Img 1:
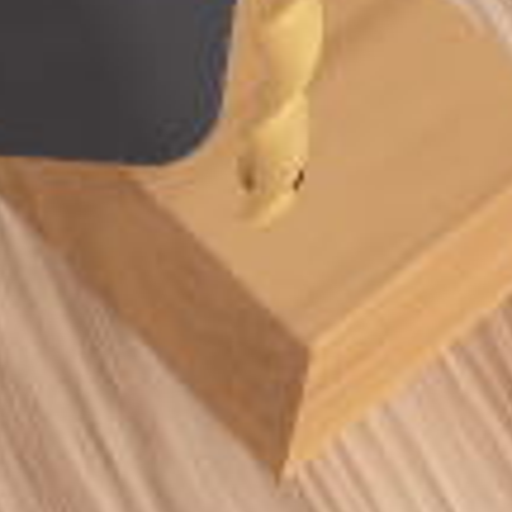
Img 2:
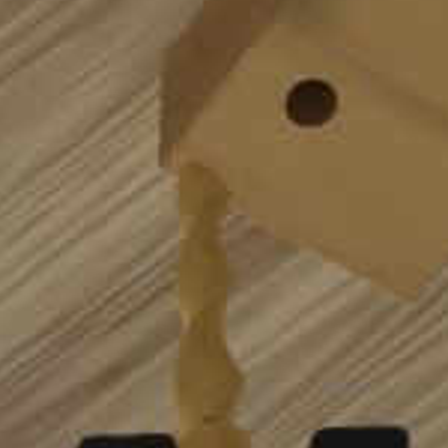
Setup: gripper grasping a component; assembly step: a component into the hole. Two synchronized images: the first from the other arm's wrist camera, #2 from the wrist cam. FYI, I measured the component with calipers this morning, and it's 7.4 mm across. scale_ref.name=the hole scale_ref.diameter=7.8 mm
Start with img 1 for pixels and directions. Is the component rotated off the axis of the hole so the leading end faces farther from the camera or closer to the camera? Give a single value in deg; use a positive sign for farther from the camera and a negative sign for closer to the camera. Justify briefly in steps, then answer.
Leading end at (265, 207)
30 mm back along its center line: (284, 49)
If it were straight, that would be at (297, 53)
The difference has a component of 1.6 px farther from the camera
At about 8.17 px/mm, that's 1.6 / 8.17 = 0.2 mm
Its rear end leans asin(0.2 / 30) = 0° that way
Answer: 0
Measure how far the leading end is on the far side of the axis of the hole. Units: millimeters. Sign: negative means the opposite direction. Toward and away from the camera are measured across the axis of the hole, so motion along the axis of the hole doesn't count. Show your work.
Img 1: leading end at (265, 207), hole at (269, 170)
Img 2: leading end at (204, 179), hole at (311, 103)
Let g be the gap along the axis, d the offset away from img 1's camera, and s the offset to the right in img 1
s ≈ 0.4 mm
In img 1 it looks -4.0 mm out along the axis: 0.54 g + 0.84 d = -4.0
In img 2 it looks -15.3 mm across the axis (right is positive): 0.99 d - 0.15 s = -15.3
Solving: g = 16.5 mm, d = -15.4 mm
Answer: -15.4
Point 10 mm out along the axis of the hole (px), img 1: (279, 124)
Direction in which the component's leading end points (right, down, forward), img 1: [0.01, 0.63, 0.78]
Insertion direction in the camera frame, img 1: [-0.03, 0.62, 0.79]
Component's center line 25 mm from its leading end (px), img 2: (207, 290)
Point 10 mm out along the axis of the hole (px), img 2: (317, 139)
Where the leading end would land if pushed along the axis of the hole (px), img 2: (203, 114)
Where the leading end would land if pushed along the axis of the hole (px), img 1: (250, 284)
